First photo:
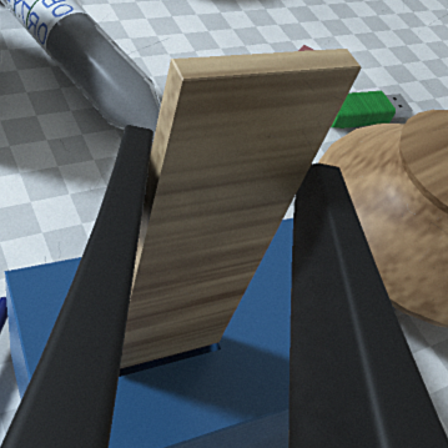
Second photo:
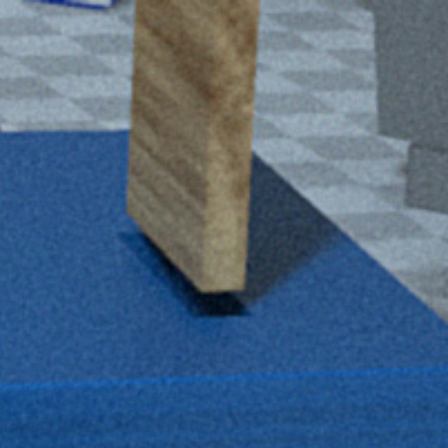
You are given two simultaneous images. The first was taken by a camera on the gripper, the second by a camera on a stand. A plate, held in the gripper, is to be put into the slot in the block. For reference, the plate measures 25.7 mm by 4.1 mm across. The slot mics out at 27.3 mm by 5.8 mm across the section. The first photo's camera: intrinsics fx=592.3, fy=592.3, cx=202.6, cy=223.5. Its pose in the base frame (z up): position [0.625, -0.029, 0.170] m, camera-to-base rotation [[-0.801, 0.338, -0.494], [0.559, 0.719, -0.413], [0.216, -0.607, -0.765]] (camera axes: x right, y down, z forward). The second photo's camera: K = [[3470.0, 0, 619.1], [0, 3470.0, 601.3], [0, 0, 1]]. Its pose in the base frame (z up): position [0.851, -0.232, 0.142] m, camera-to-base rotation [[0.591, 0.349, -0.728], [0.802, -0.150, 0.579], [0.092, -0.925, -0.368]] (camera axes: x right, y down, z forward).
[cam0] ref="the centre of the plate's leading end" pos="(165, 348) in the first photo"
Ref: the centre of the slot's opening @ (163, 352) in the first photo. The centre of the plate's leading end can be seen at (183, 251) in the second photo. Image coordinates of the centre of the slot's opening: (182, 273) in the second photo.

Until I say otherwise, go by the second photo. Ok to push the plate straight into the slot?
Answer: Yes. It's lined up and straight, so guide it straight in.
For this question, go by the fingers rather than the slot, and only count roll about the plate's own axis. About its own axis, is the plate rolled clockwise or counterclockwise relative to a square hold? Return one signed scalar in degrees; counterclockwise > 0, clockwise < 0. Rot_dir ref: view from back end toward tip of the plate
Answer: 25
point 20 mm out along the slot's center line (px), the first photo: (179, 309)
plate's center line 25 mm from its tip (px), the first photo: (186, 291)
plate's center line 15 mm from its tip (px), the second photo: (190, 97)
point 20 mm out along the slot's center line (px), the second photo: (192, 67)
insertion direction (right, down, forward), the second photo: [-0.09, 0.93, 0.37]
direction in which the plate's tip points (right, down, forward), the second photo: [-0.09, 0.93, 0.37]
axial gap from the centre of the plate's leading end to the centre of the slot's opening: 2 mm
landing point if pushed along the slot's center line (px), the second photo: (182, 273)
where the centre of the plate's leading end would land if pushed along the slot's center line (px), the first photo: (163, 352)
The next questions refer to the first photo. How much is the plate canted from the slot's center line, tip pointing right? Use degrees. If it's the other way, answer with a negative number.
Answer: 0
